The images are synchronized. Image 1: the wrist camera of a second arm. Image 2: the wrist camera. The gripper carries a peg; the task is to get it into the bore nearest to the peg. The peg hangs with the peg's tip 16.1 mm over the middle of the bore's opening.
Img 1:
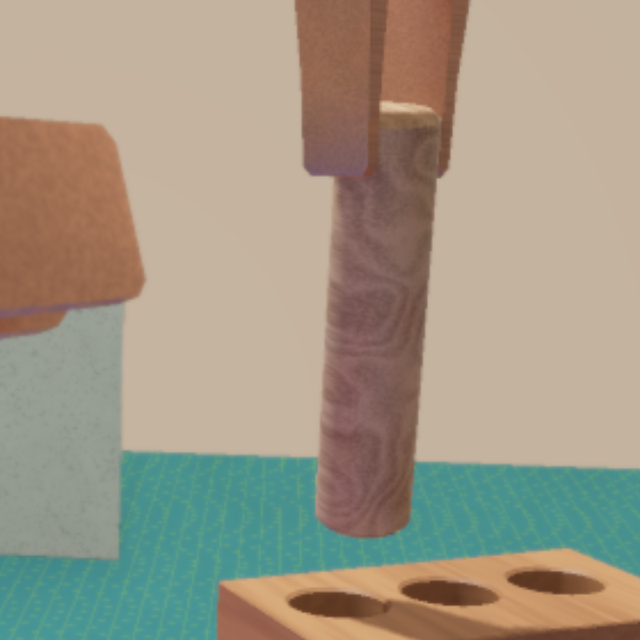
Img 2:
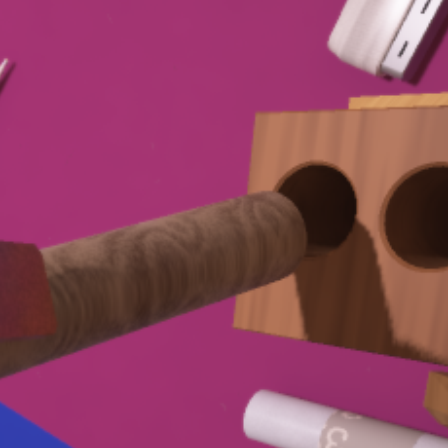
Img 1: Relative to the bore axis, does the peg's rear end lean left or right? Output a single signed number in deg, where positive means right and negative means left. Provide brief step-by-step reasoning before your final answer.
Tip at (362, 520)
50 mm back along its center line: (380, 248)
If it were straight, that would be at (374, 238)
The difference has a component of 5.5 px right
At about 6.03 px/mm, that's 5.5 / 6.03 = 0.9 mm
Its rear end leans asin(0.9 / 50) = 1° that way, so its tip points left
So: 1
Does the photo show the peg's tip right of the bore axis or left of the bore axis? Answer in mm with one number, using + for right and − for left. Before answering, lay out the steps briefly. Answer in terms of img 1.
Tip at (362, 520), bore at (338, 602)
Gap along the axis ≈ 16.1 mm
Pushed straight in, it lands at (358, 607)
Its miss has a component of 20.2 px right
Scale that way ≈ 5.64 px/mm
Offset = 20.2 / 5.64 = 3.6 mm
So: 3.6
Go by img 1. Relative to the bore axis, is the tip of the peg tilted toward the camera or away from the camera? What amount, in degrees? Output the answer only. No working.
11 degrees away
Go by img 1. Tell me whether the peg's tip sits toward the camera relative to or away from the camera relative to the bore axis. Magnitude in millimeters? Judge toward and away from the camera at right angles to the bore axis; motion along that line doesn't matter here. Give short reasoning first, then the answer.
Img 1: tip at (362, 520), bore at (338, 602)
Img 2: tip at (271, 235), bore at (310, 211)
Let g be the gap along the axis, d the offset away from img 1's camera, and s the offset to the right in img 1
s ≈ 3.6 mm
In img 1 it looks 14.6 mm out along the axis: 0.96 g + 0.29 d = 14.6
In img 2 it looks 4.2 mm across the axis (down is positive): -0.83 d + 0.55 s = 4.2
Solving: g = 16.0 mm, d = -2.7 mm
So: 2.7 mm toward
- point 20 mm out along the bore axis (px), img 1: (342, 494)
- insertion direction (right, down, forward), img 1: [-0.01, 0.98, 0.20]
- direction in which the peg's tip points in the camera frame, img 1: [0.01, 0.93, 0.38]
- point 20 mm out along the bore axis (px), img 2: (253, 212)
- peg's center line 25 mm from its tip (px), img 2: (177, 264)
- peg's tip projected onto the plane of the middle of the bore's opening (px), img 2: (316, 233)
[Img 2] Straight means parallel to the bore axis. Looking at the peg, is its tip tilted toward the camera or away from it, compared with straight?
toward
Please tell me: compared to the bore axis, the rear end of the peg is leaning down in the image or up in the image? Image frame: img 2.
down
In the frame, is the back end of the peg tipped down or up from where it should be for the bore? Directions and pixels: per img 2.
down
